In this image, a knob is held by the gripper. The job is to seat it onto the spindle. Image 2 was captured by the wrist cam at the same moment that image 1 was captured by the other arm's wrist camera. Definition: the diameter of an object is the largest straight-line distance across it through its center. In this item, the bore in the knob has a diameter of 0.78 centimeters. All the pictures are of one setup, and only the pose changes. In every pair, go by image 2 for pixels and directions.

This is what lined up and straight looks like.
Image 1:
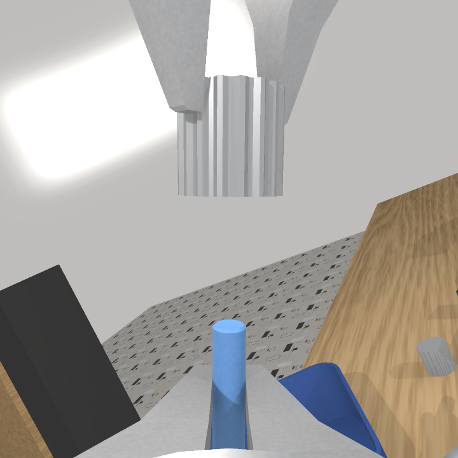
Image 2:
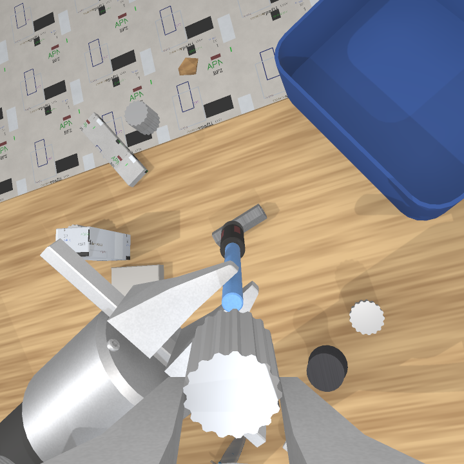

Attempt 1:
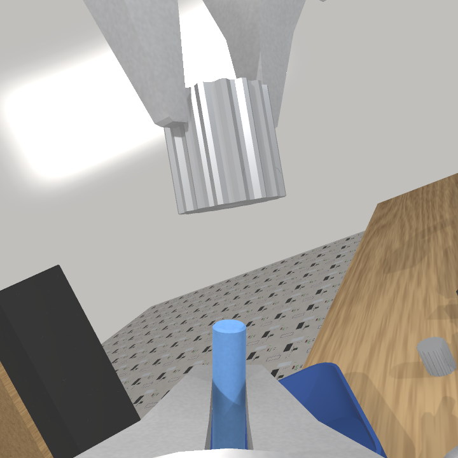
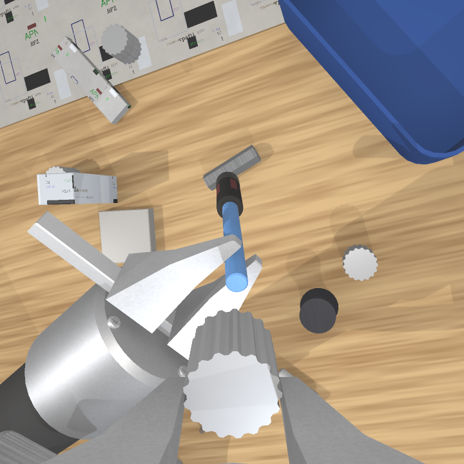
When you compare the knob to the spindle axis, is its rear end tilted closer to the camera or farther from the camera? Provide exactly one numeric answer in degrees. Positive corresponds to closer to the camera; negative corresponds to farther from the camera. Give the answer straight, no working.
12
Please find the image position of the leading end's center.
(232,345)

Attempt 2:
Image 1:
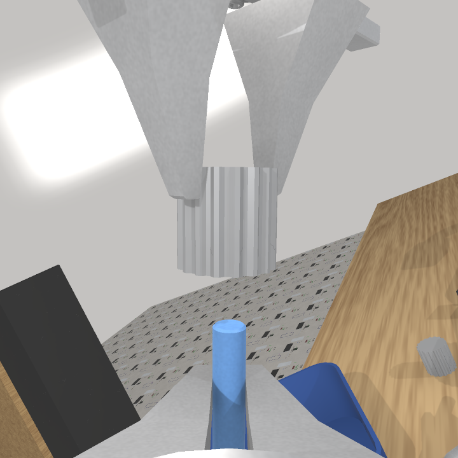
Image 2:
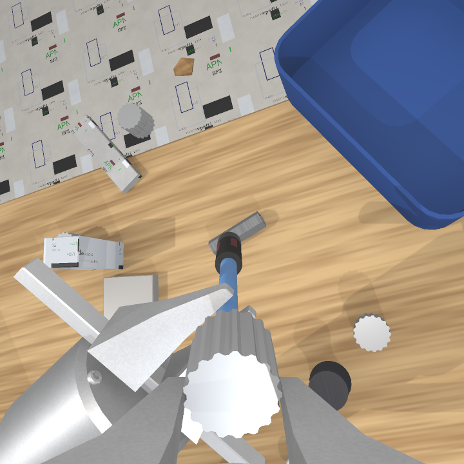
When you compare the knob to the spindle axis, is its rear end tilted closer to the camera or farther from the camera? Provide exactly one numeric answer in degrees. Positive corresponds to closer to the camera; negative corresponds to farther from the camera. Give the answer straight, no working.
0
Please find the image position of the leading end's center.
(232,345)

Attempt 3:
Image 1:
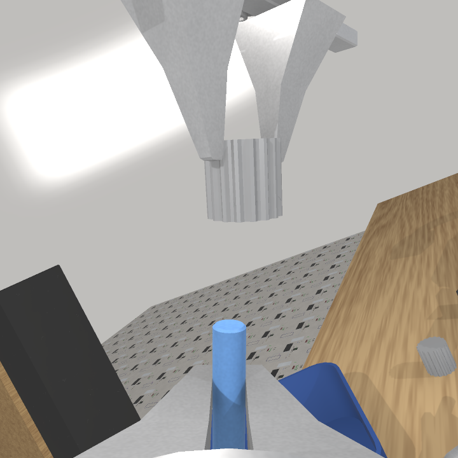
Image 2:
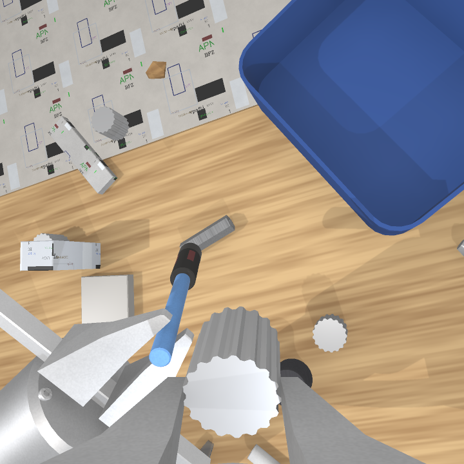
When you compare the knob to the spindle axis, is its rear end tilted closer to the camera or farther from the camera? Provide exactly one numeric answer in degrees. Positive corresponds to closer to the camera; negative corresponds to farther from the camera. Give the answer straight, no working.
-2
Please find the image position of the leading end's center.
(238,342)
